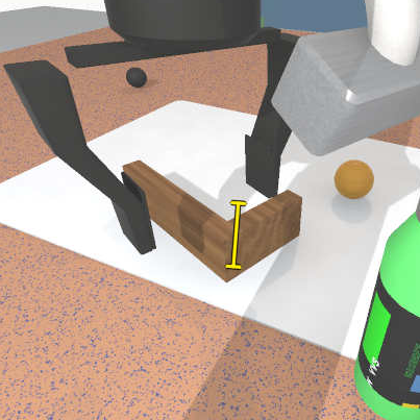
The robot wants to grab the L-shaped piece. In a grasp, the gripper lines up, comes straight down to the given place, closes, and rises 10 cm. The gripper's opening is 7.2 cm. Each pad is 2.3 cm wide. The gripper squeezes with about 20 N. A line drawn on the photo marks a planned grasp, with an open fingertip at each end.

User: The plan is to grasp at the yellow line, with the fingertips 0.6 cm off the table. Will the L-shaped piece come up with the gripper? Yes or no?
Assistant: No
